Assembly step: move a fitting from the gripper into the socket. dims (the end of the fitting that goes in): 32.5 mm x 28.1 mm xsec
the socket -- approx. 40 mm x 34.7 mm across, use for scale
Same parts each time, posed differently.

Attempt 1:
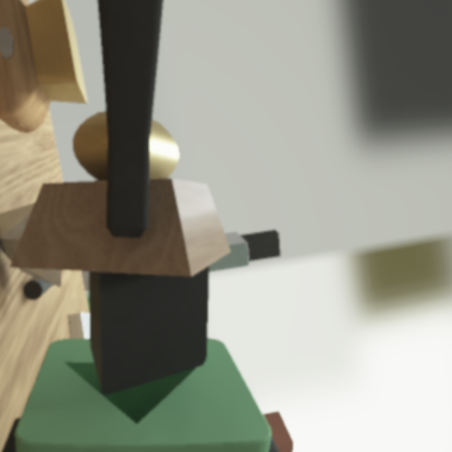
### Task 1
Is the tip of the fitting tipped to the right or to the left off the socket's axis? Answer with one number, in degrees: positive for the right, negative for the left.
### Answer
0
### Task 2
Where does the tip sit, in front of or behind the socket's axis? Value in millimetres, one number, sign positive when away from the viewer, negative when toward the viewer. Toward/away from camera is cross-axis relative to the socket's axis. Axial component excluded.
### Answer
-7.0
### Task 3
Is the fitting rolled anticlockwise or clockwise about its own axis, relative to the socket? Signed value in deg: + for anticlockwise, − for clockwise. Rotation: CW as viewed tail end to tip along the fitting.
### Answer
-22
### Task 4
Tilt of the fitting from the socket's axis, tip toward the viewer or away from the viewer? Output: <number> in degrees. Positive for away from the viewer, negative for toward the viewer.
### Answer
-4
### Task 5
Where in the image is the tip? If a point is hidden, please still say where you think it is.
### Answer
(133, 369)
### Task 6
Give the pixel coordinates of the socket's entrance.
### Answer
(134, 379)
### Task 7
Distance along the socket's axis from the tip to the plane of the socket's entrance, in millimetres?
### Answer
6.0 mm

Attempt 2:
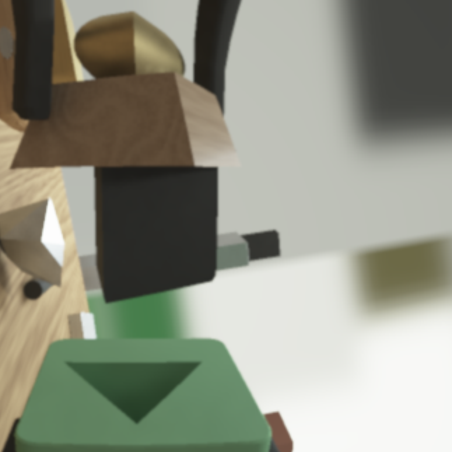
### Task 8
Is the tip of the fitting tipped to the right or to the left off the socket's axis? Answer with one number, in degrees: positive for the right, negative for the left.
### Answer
0
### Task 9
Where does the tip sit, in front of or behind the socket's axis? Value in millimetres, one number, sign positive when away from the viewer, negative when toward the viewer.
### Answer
-5.9
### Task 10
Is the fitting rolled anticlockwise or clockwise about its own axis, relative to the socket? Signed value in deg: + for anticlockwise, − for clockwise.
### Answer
-24
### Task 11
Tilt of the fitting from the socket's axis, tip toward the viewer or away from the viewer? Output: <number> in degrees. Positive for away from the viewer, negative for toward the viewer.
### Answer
0
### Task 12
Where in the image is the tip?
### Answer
(139, 284)
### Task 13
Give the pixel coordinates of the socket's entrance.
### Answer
(134, 379)
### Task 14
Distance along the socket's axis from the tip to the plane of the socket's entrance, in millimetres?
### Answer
27.4 mm

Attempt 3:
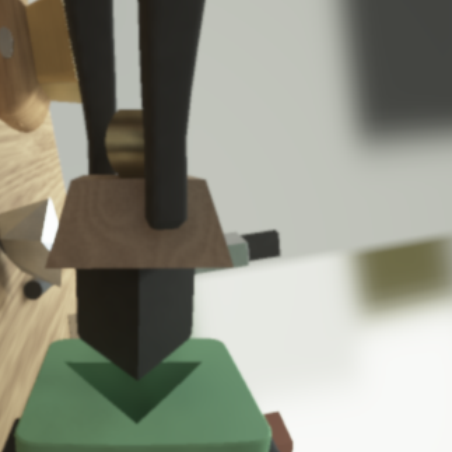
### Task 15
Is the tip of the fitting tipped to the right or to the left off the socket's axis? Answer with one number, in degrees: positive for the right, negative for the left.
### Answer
0
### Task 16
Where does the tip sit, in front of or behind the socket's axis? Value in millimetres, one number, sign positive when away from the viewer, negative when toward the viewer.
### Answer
2.2
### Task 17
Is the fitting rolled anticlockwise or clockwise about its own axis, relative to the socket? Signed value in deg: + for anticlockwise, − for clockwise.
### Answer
0
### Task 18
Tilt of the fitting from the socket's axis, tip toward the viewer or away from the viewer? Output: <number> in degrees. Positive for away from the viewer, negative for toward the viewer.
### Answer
1
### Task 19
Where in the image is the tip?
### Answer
(135, 351)
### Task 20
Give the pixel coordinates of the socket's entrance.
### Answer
(134, 379)
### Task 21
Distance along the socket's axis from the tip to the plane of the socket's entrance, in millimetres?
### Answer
7.2 mm

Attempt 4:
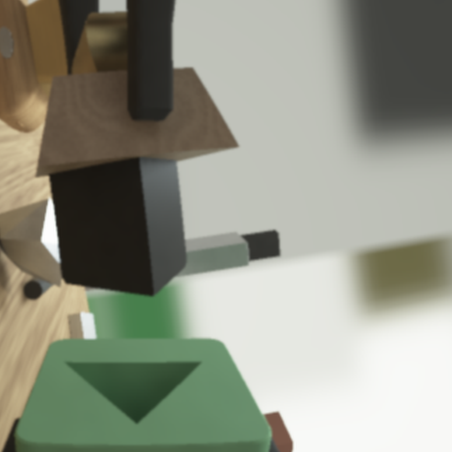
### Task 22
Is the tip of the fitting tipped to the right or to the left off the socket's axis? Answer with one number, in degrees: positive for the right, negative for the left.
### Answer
6
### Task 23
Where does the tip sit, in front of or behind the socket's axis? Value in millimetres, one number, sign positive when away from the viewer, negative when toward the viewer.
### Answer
-6.5
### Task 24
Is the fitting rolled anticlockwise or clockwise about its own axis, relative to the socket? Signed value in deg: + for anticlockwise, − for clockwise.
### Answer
11
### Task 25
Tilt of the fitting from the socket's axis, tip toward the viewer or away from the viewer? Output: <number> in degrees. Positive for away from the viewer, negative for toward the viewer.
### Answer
-3
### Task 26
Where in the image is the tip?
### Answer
(134, 281)
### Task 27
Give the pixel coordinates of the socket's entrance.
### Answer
(134, 379)
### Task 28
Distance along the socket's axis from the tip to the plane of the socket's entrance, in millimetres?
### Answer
28.1 mm

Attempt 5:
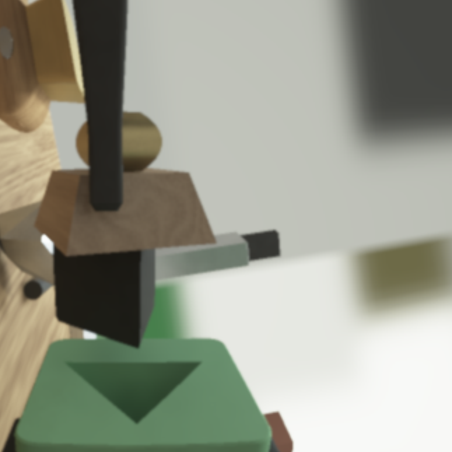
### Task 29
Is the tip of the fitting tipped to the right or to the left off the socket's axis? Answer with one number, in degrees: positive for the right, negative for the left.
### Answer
0
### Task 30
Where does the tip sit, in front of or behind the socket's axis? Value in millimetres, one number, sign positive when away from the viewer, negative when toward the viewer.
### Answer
18.6
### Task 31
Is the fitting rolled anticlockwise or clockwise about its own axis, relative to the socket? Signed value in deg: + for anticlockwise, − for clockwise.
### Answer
20
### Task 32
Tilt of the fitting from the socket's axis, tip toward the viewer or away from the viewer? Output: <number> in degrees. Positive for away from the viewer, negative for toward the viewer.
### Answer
2
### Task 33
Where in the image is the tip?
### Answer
(116, 325)
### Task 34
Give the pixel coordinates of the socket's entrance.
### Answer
(134, 379)
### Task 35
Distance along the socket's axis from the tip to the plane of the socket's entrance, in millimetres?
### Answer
8.7 mm

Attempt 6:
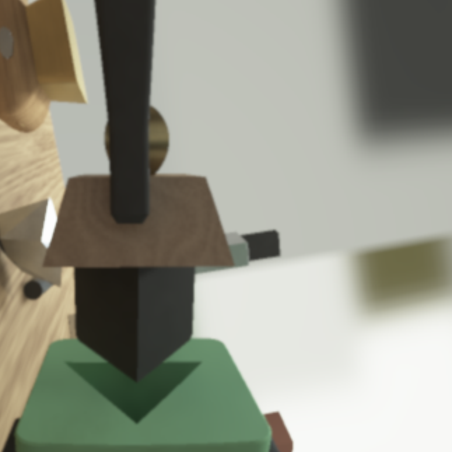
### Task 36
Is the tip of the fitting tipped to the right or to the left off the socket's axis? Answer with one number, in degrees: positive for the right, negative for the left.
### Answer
0
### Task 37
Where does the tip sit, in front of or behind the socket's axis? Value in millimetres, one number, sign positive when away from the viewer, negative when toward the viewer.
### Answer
0.0
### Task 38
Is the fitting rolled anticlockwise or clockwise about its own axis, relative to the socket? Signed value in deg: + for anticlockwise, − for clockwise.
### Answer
0
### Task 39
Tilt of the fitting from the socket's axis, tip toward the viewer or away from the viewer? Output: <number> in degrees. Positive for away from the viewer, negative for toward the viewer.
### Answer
0
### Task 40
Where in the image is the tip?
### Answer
(135, 353)
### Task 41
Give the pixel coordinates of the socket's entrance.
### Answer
(134, 379)
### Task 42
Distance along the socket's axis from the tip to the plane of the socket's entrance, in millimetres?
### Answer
7.6 mm

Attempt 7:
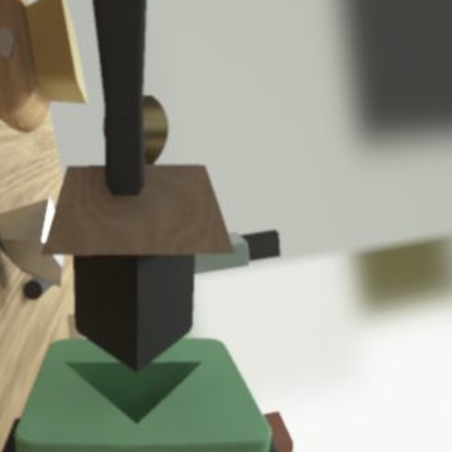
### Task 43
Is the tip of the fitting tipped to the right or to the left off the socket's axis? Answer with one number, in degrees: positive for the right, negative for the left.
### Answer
0
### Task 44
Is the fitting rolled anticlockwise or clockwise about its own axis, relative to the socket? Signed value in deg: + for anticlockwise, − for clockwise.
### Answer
0
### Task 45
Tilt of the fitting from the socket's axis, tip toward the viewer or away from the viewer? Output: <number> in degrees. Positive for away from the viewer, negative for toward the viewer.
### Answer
0
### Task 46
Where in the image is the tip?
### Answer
(134, 344)
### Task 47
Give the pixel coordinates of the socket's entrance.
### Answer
(134, 379)
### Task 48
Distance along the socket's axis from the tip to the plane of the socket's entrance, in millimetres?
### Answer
10.1 mm

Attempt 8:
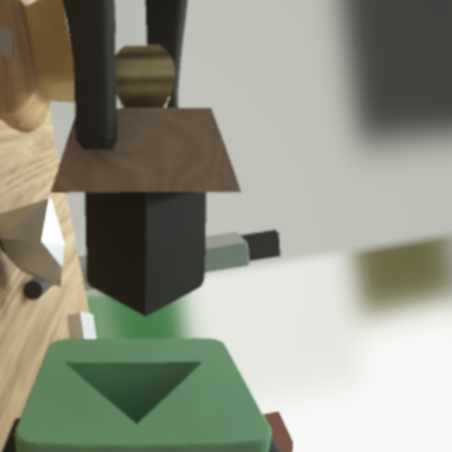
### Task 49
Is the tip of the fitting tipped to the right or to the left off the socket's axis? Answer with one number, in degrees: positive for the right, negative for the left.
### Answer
0
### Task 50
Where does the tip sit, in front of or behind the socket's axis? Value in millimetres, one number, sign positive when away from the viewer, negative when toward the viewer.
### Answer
3.2
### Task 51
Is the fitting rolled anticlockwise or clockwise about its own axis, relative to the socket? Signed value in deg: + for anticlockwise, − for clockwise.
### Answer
-3
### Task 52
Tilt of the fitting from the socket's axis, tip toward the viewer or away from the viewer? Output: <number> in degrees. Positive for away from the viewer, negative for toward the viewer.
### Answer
0
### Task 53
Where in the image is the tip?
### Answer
(145, 295)
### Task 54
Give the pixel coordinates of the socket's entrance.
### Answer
(134, 379)
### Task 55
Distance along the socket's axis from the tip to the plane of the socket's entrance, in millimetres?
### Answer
22.2 mm
